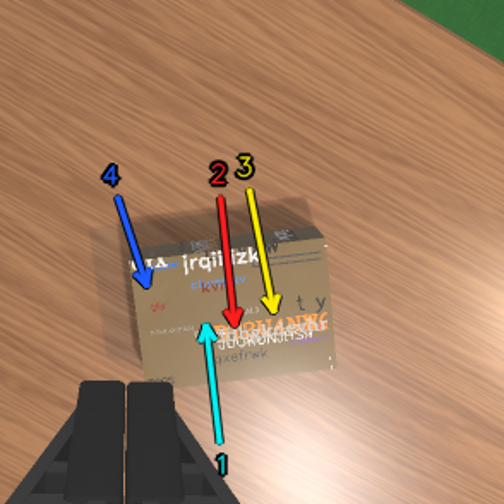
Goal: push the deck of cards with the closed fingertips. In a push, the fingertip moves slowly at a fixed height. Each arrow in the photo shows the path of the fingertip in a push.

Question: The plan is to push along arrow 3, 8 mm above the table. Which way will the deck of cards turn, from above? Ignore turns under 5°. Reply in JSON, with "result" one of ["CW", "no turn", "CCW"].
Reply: {"result": "CW"}
